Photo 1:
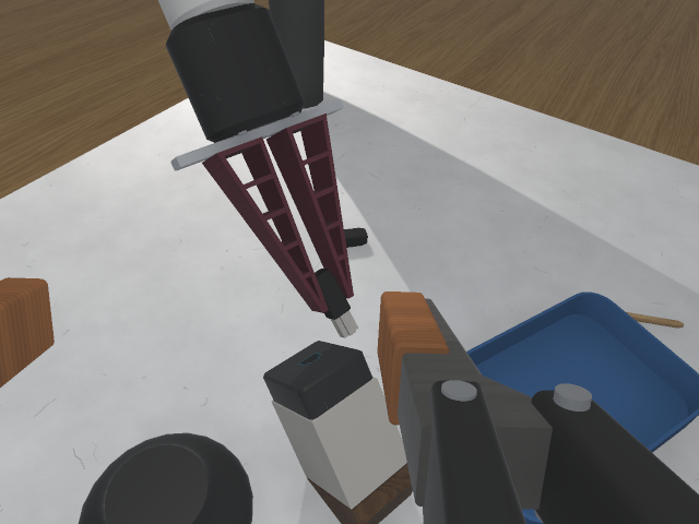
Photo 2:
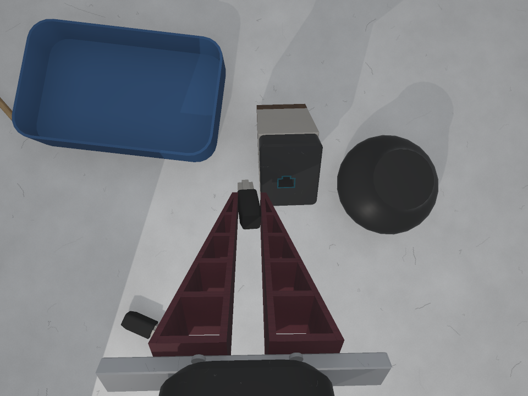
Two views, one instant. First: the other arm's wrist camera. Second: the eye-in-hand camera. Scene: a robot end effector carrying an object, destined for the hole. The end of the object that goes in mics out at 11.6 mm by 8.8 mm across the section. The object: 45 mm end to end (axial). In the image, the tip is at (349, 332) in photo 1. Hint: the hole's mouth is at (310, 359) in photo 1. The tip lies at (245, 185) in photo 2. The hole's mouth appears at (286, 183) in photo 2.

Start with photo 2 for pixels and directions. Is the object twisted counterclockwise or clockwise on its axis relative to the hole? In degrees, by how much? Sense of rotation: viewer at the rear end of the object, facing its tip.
3° clockwise
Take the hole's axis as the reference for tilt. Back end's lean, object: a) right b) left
a
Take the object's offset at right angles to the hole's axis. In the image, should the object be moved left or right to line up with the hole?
Right
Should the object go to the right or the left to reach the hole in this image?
The right
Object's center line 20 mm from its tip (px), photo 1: (335, 306)
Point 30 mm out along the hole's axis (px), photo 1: (291, 315)
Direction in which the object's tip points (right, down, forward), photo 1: [0.44, 0.86, 0.26]
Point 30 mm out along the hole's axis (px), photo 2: (290, 206)
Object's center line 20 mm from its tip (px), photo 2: (247, 200)
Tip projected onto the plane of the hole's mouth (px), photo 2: (245, 185)
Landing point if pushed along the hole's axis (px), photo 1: (349, 333)
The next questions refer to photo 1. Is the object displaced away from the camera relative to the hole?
Yes
